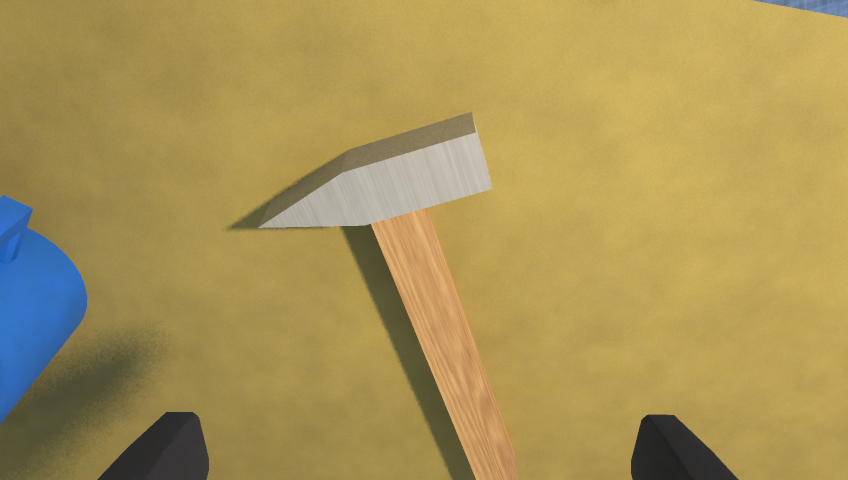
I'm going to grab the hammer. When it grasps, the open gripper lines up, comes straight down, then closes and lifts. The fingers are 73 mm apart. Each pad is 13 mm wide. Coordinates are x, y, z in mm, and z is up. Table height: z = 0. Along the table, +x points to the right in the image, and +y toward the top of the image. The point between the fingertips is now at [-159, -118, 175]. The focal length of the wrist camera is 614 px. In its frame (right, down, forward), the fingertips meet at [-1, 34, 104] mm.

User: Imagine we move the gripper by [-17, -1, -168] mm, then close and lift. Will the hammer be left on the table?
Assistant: Yes.

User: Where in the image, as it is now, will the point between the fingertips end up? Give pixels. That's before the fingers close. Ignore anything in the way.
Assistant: [381, 119]

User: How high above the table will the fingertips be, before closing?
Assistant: 7 mm
